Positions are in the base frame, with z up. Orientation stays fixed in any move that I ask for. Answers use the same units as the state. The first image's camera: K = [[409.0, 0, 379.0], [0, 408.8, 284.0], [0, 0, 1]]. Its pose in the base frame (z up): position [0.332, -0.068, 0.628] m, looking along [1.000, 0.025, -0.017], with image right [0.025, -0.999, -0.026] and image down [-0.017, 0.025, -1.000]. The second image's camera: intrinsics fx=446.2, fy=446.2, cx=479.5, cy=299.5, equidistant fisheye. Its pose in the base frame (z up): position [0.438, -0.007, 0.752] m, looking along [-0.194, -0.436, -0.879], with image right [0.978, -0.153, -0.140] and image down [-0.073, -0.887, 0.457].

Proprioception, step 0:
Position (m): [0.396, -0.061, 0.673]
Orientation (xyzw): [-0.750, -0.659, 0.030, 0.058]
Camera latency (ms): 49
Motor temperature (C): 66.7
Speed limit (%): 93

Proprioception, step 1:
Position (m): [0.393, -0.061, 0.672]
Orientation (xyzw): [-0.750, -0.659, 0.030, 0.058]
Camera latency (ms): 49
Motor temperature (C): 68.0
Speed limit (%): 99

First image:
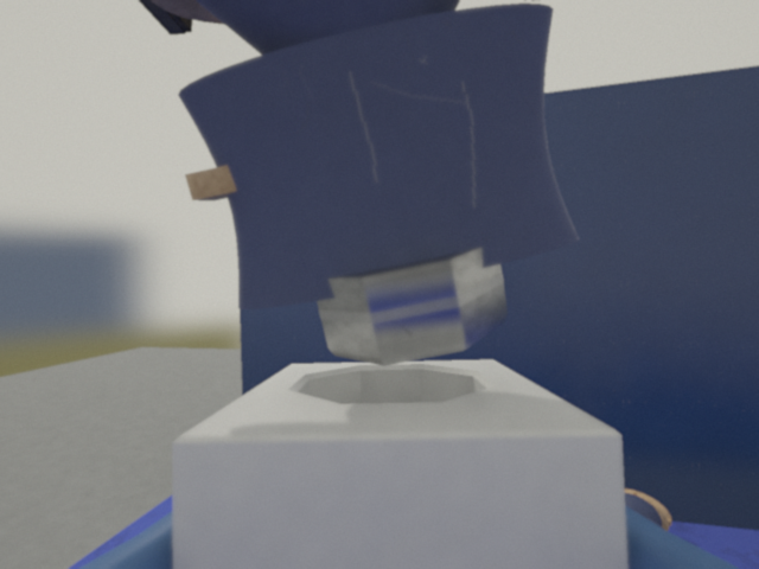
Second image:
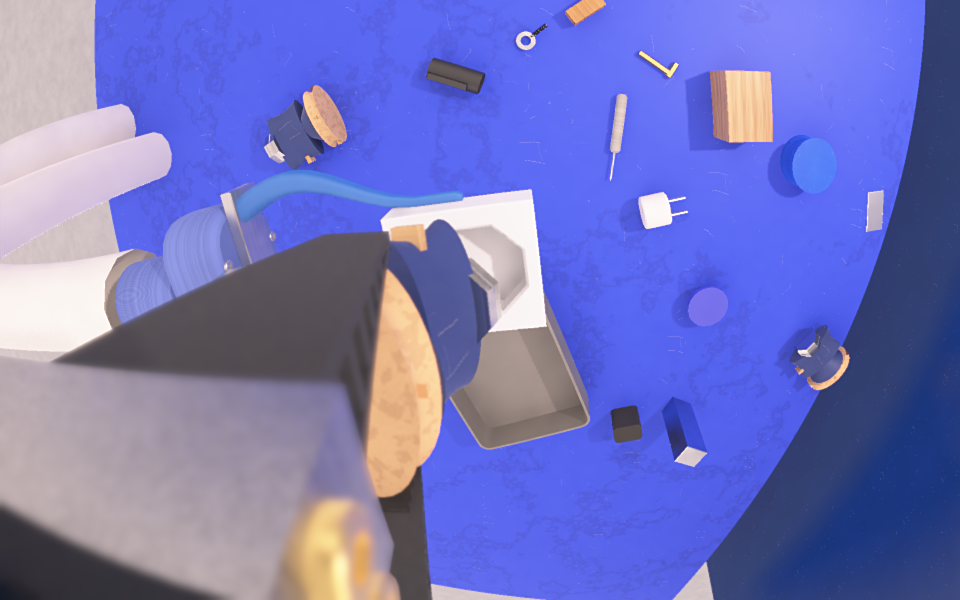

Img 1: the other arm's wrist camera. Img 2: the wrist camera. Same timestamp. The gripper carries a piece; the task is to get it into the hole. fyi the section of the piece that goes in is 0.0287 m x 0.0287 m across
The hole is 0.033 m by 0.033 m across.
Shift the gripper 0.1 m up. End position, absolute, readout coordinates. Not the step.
[0.393, -0.061, 0.772]
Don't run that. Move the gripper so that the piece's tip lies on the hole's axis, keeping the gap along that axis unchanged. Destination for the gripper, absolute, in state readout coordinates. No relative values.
[0.399, -0.056, 0.672]
